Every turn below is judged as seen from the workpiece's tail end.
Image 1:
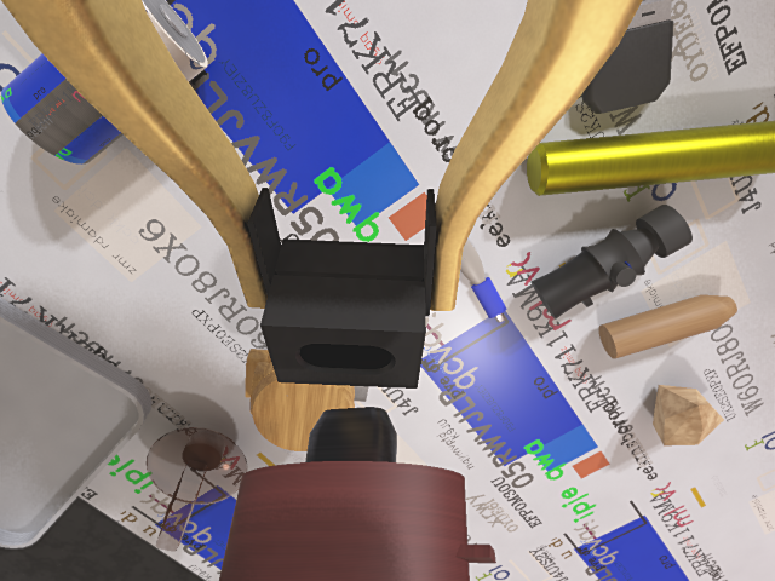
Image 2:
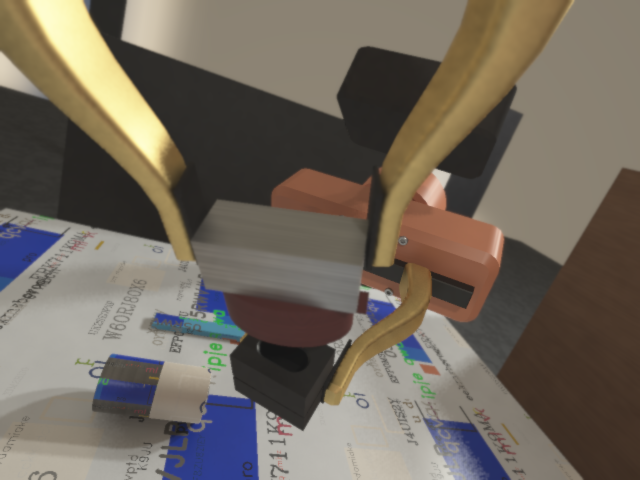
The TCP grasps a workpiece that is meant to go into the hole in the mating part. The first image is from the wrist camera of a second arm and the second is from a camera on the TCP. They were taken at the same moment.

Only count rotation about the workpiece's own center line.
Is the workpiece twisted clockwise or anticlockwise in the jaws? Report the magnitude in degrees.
clockwise, 9°
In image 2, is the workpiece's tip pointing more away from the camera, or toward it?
away
